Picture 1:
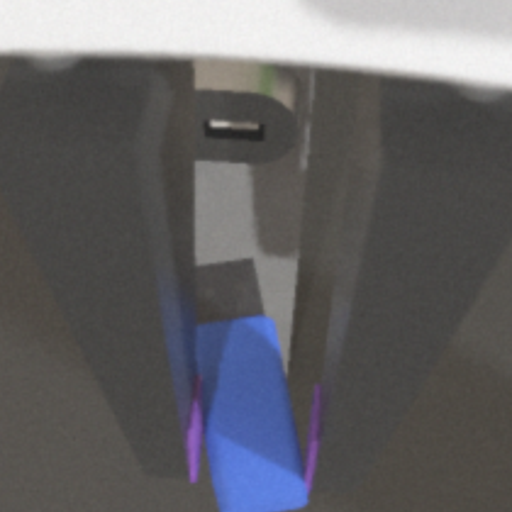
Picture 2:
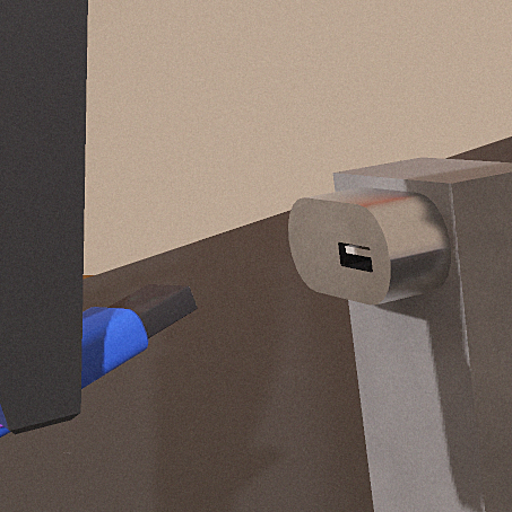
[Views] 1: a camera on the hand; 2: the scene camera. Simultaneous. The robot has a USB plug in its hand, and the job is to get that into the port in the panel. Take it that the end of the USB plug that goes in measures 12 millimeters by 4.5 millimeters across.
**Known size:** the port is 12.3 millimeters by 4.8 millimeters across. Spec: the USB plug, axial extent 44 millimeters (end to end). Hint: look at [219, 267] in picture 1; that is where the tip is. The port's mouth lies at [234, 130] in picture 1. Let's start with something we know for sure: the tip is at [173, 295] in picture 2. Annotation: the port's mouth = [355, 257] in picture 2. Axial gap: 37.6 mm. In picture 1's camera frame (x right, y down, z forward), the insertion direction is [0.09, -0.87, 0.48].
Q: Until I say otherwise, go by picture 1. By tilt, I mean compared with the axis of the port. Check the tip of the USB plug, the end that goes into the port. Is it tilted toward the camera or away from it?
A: Toward the camera

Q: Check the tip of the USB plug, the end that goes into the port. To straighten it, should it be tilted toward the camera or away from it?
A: Away from it

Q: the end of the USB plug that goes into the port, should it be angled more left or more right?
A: right

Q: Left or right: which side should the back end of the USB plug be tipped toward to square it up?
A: Left
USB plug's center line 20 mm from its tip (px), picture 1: [238, 371]
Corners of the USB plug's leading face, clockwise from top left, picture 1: [185, 266], [253, 256], [252, 268], [186, 278]
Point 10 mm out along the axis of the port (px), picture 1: [229, 163]
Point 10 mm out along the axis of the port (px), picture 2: [309, 267]
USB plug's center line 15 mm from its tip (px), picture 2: [106, 335]
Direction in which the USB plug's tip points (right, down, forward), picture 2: [0.60, -0.44, 0.67]
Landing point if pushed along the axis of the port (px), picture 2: [357, 255]
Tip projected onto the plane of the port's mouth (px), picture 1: [239, 130]

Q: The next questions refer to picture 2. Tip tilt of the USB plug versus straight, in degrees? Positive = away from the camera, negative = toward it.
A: +13°

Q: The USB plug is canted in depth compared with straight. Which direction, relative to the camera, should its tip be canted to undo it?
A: Toward the camera
